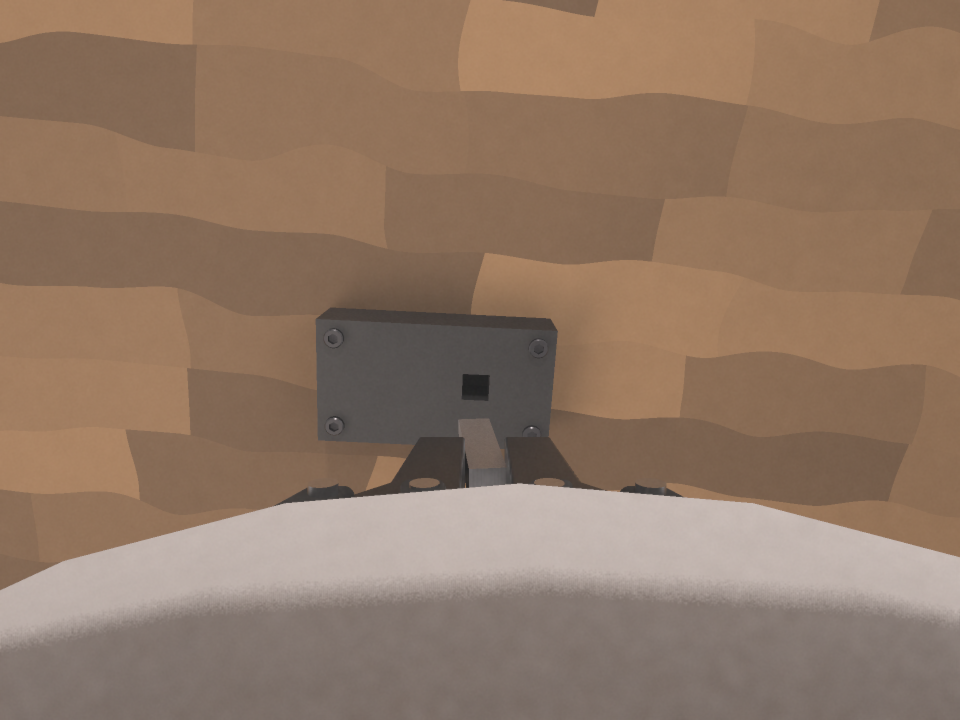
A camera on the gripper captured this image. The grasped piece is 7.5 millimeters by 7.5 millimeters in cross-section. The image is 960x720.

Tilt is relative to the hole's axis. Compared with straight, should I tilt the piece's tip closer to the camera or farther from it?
Closer to the camera.

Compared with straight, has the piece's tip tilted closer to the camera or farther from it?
Farther from the camera.

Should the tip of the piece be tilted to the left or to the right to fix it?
The tip should be tilted to the right.

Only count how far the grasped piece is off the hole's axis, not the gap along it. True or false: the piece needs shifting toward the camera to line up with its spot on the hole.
False

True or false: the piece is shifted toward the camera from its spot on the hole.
True
